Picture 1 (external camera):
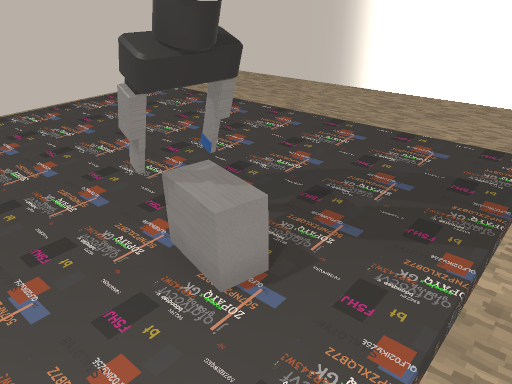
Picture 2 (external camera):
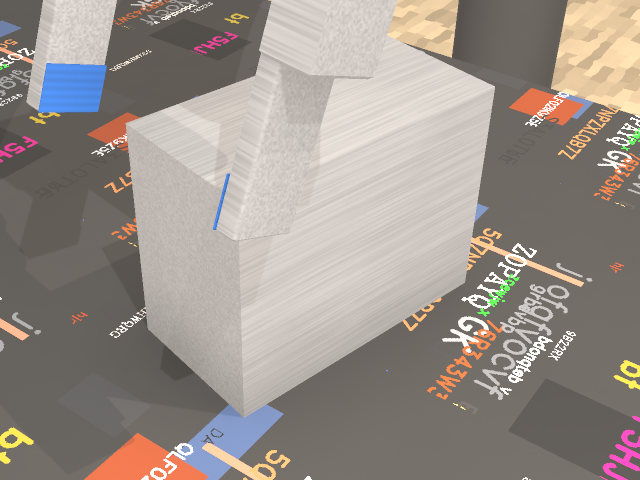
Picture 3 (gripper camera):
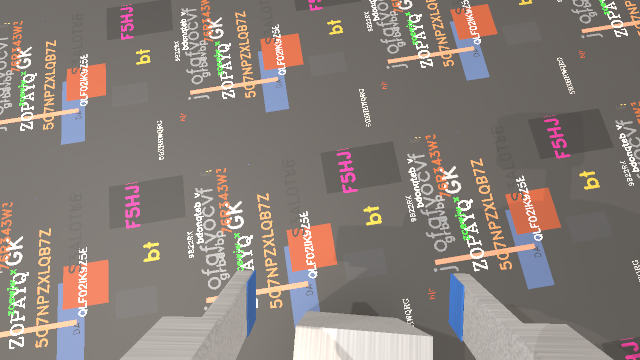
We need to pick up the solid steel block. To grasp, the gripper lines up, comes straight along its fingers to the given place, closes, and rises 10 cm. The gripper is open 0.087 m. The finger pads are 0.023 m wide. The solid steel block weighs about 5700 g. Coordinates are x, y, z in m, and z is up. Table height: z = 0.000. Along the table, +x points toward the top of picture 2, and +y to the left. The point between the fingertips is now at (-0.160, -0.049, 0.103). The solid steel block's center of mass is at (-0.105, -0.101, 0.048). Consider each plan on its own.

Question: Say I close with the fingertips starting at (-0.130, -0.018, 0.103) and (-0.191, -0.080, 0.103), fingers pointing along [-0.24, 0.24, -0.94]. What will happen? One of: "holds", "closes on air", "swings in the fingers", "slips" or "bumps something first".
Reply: closes on air

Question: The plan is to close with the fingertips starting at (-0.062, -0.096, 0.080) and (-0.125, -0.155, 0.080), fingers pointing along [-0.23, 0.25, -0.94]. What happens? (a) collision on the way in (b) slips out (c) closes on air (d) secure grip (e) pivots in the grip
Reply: b

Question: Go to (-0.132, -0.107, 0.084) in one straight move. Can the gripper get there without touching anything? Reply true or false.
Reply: false

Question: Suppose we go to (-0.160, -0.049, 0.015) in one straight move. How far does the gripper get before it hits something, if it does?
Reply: All the way
